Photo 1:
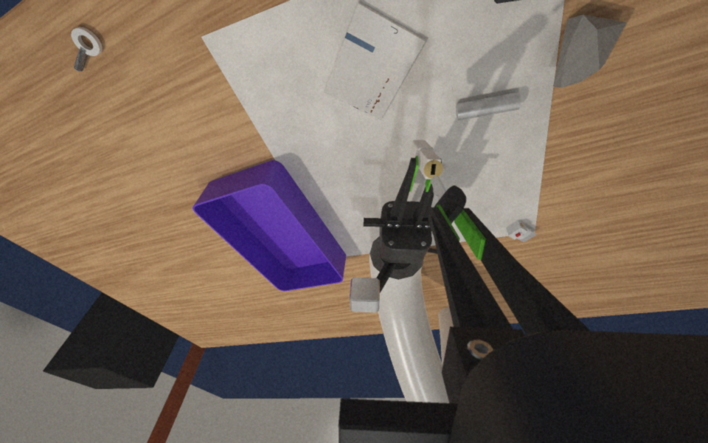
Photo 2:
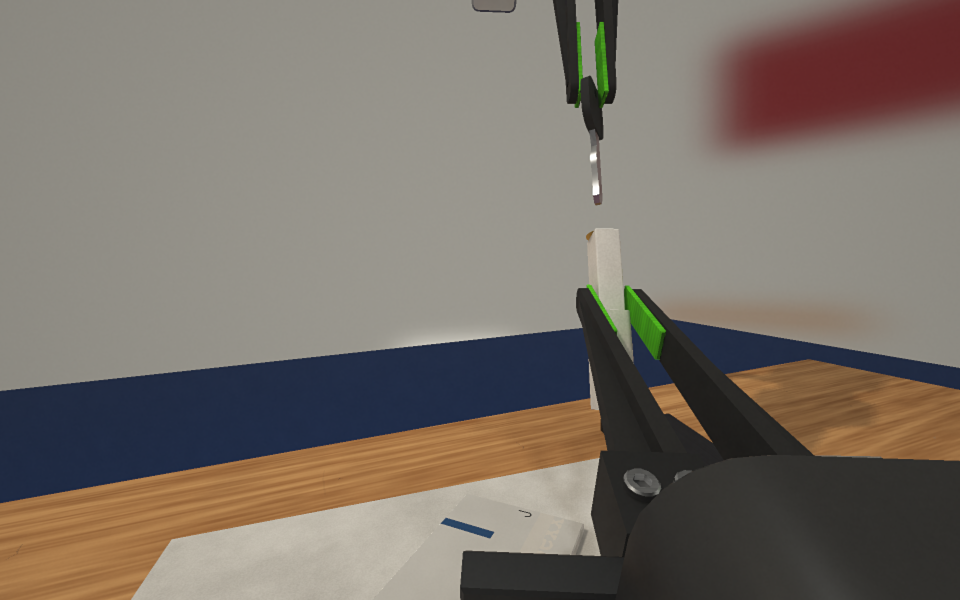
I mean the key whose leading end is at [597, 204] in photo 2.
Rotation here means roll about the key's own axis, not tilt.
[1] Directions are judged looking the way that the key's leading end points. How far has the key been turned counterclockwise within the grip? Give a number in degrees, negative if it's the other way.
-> -28
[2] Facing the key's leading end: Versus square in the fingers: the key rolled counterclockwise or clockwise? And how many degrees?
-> Counterclockwise, 28°
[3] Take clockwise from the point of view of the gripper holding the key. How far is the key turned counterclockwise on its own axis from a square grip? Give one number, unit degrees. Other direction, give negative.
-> -28
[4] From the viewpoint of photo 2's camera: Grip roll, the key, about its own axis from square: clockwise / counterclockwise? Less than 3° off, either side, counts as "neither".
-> Counterclockwise
